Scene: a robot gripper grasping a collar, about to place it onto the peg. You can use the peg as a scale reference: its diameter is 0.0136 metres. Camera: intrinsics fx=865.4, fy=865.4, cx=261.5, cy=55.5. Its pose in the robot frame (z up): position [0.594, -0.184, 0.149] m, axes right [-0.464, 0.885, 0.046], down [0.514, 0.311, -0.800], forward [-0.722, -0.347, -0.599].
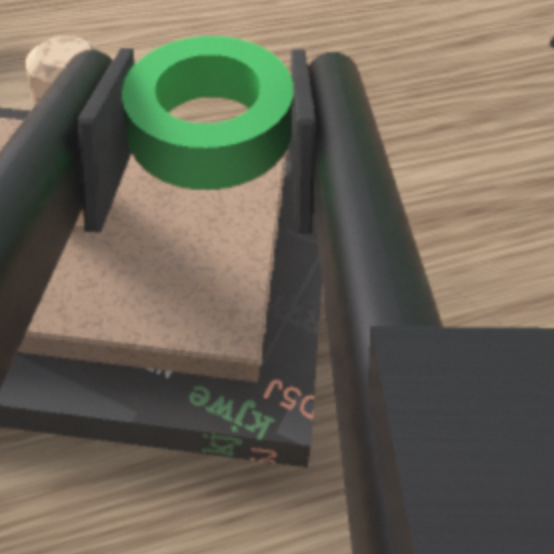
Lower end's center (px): [210, 131]
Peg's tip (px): [63, 51]
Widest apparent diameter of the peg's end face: 54 px
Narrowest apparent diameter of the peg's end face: 31 px
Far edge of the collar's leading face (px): [201, 79]
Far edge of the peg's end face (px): [63, 35]
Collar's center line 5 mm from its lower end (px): [208, 105]
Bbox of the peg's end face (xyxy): [36, 35, 89, 67]
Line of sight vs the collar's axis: 47 deg
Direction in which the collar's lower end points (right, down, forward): [0.00, 0.78, 0.62]
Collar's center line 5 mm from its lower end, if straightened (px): [210, 105]
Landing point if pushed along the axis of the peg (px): [209, 169]
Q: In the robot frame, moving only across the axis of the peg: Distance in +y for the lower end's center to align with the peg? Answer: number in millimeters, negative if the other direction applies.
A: -37.9
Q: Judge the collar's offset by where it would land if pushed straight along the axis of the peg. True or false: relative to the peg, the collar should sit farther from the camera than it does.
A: True
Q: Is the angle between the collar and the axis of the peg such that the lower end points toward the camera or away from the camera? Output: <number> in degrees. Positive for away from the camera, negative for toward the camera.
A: +1
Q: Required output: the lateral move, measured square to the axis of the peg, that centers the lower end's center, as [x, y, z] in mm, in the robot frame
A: [-12.7, -37.9, 0.0]
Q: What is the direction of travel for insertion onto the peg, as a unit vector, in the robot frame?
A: [0.00, 0.00, -1.00]
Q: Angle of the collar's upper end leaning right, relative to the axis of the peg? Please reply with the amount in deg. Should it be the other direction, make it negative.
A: -3
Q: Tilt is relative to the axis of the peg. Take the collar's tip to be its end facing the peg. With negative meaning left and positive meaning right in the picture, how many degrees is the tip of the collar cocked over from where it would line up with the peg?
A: 3°
